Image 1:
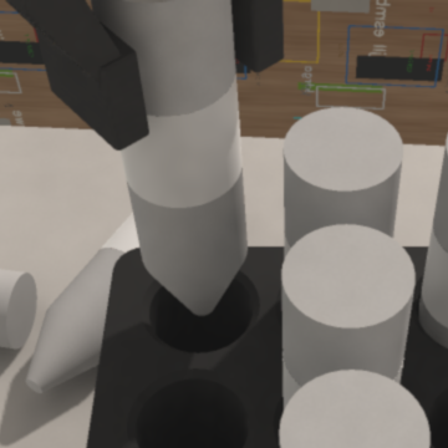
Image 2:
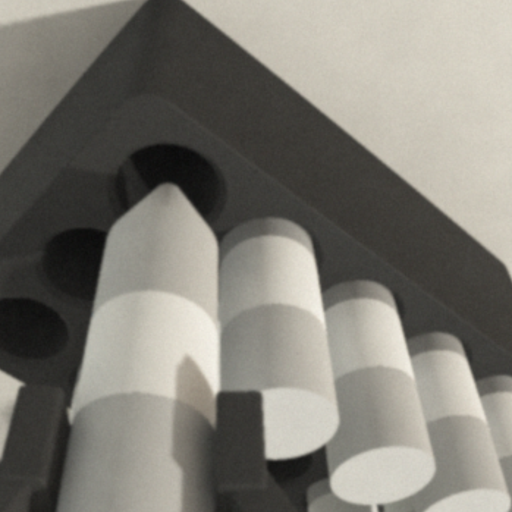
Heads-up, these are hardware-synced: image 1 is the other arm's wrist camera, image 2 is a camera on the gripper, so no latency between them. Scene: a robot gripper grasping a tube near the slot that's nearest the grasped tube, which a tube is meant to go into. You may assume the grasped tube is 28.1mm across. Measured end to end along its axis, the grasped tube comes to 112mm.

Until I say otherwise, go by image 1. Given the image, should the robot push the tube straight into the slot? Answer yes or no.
Yes. It's lined up and straight, so push it straight in.
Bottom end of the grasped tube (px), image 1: [202, 305]
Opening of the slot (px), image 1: [200, 305]
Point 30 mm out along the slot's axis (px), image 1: [191, 236]
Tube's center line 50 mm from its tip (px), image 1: [185, 182]
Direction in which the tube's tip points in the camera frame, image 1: [0.02, 0.62, 0.79]
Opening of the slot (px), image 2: [166, 192]
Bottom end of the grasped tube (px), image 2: [168, 194]
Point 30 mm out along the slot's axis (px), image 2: [159, 261]
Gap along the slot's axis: 0 mm
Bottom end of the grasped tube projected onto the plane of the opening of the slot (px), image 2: [168, 193]
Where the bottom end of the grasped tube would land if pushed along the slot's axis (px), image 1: [202, 306]

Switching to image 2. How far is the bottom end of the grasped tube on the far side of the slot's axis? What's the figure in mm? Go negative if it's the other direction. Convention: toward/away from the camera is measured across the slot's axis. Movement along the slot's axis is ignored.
0
